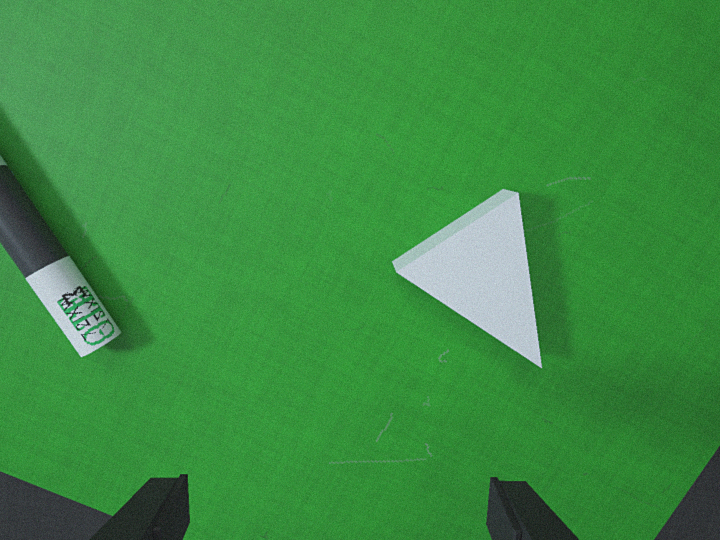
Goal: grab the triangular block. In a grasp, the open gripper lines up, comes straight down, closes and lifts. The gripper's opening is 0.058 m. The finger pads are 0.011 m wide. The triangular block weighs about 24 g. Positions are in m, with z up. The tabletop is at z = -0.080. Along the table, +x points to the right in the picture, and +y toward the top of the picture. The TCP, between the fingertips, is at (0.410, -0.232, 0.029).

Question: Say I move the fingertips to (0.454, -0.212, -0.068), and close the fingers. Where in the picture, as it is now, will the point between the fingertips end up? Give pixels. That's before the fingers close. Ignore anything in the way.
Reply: (462, 280)

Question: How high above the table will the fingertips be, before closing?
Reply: 0.012 m

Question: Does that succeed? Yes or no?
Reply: Yes
